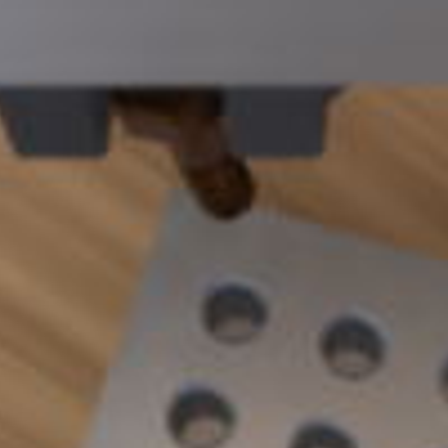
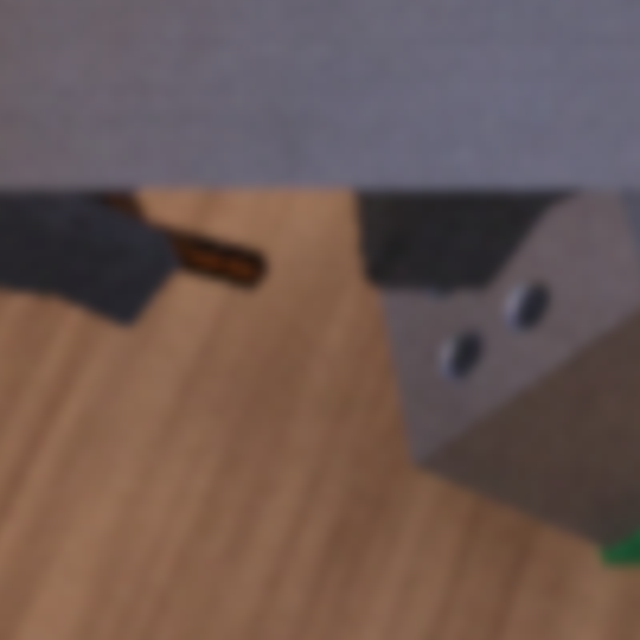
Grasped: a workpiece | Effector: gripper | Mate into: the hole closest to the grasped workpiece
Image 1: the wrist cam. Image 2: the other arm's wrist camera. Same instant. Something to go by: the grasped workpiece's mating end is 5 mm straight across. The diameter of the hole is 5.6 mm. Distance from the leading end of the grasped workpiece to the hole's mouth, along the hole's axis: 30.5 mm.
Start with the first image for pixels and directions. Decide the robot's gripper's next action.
Swing the workpiece's rear end 9 deg right and 4 deg toward the camera, pivoting on its leading end. Move the workpiece 1.3 mm toward the camera. Then push it straight in.
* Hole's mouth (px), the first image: (234, 310)
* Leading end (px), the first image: (227, 194)
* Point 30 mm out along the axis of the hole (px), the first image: (224, 211)
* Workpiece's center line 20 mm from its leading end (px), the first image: (171, 89)
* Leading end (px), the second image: (254, 270)
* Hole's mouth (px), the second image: (461, 354)
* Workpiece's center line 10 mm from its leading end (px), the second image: (187, 252)
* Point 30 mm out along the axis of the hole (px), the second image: (265, 265)
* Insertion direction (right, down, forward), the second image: [0.85, 0.37, 0.37]
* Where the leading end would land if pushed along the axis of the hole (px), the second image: (453, 360)
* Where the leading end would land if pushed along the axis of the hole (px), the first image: (237, 297)
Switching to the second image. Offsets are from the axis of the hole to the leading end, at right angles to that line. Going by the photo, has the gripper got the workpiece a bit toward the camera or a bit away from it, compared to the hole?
A bit away from the camera, 0.8 mm.
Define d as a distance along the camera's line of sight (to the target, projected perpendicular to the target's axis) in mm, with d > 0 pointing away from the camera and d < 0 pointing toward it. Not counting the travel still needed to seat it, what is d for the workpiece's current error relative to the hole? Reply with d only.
0.8
